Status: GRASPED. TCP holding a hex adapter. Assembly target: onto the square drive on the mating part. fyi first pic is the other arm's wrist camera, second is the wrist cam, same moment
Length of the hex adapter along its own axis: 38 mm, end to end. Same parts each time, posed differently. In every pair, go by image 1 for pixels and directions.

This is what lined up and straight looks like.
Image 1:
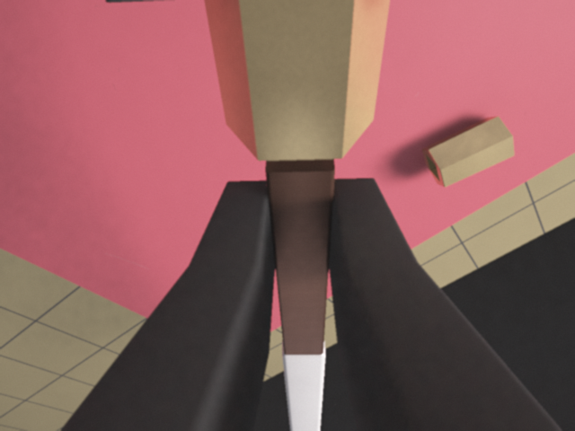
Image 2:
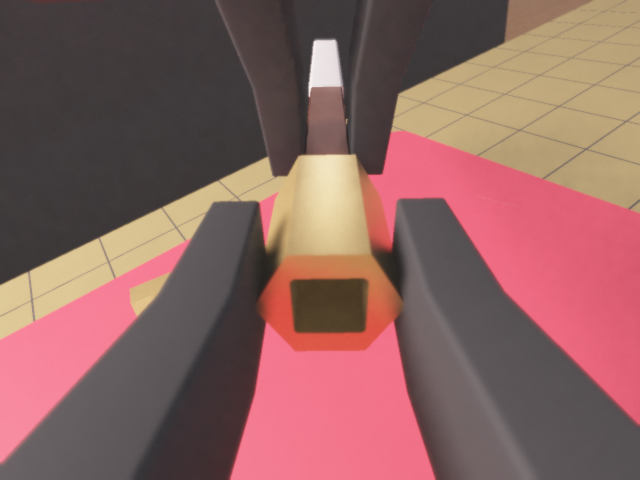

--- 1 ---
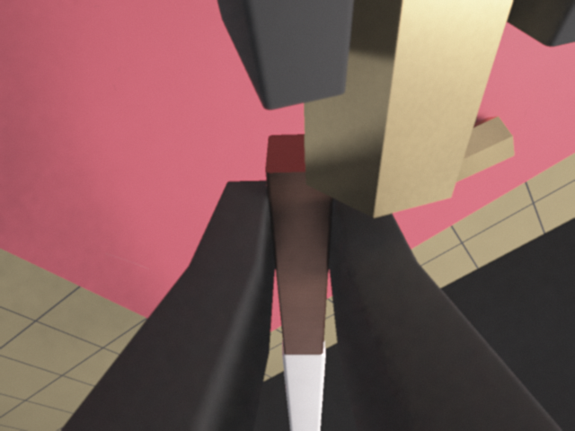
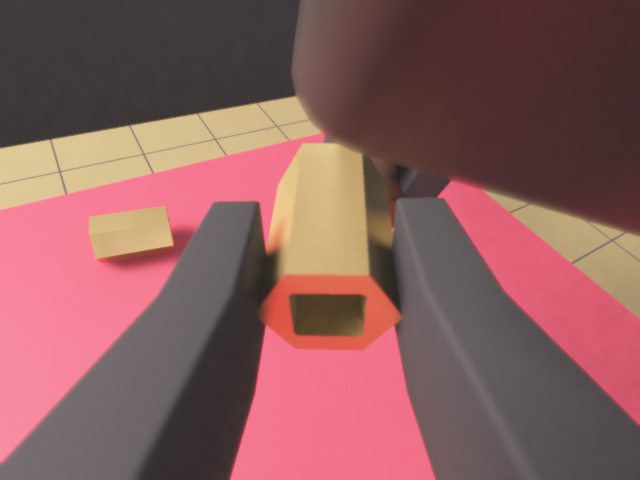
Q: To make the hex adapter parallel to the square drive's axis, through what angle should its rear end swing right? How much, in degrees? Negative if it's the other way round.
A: 1

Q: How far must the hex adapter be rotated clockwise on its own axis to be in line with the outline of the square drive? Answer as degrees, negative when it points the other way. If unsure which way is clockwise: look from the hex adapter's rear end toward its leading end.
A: 18
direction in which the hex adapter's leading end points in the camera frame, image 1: [0.06, 0.75, 0.66]
